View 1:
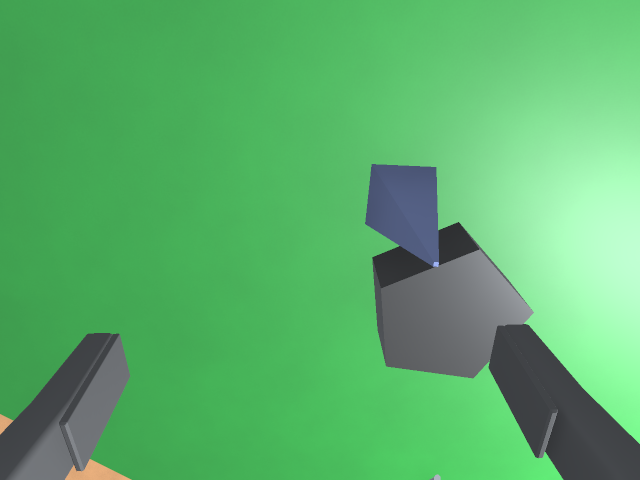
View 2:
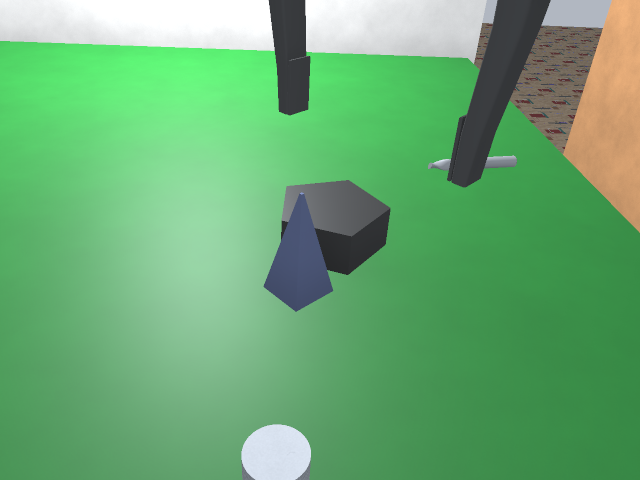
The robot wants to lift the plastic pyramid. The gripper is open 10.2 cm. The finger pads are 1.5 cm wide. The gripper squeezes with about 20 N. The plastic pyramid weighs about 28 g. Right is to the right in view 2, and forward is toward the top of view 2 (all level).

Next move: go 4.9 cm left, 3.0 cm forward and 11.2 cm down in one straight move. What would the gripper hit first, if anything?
Nothing
